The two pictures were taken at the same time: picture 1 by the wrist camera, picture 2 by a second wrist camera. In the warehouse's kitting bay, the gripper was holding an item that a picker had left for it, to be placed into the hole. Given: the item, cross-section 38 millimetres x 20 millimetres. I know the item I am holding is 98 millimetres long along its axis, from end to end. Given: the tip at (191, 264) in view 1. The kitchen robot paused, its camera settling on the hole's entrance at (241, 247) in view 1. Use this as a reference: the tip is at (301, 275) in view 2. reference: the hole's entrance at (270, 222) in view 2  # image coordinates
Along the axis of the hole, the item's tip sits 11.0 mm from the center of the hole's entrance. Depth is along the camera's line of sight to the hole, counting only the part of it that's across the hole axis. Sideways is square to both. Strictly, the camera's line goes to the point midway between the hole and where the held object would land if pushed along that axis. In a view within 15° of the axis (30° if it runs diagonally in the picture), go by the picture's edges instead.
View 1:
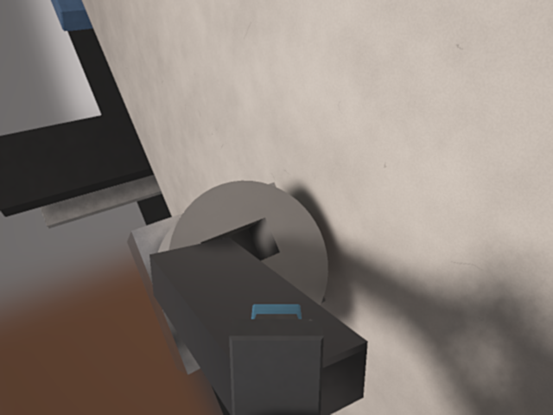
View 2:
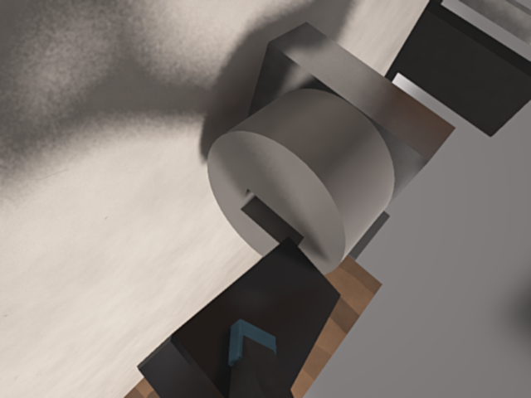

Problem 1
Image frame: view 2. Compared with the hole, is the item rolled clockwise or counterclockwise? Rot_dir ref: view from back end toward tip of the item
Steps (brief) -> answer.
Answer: Across its tip, its midline runs from (277, 248) to (325, 302)
Matched to the hole, that would run from (274, 252) to (329, 299)
So it's rolled about 9° clockwise
Answer: clockwise

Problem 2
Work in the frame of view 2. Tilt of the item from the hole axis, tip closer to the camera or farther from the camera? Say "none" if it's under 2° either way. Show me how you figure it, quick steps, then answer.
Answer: If it were straight, the item would be seen about 60° from end-on
It's seen about 29° from end-on
Its back end leans 60 - 29 = 31° closer to the camera, so its tip points farther from the camera
Answer: farther
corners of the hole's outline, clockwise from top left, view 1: (200, 242), (265, 217), (280, 252), (216, 280)
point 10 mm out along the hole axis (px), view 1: (248, 244)
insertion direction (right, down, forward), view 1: [-0.39, 0.26, 0.88]
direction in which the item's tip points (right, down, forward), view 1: [-0.52, -0.26, 0.81]
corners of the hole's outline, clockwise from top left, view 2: (247, 188), (304, 237), (292, 254), (240, 209)
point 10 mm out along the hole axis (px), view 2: (258, 233)
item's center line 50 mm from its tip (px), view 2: (261, 323)
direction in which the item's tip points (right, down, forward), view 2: [0.39, -0.20, 0.90]
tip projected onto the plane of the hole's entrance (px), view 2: (313, 261)
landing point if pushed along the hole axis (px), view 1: (186, 267)
